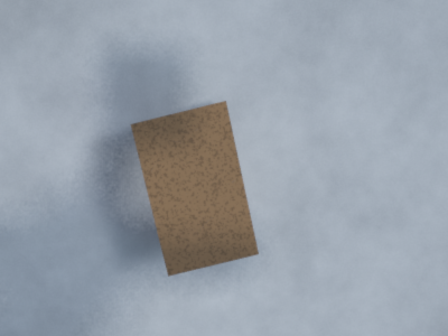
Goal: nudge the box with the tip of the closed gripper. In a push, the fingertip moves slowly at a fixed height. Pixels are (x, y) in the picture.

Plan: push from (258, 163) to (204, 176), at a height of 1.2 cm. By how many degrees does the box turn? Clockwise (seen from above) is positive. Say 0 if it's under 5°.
0

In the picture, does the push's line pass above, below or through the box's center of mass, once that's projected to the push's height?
Through it

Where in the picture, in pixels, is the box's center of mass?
(189, 184)

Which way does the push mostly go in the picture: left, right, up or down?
left
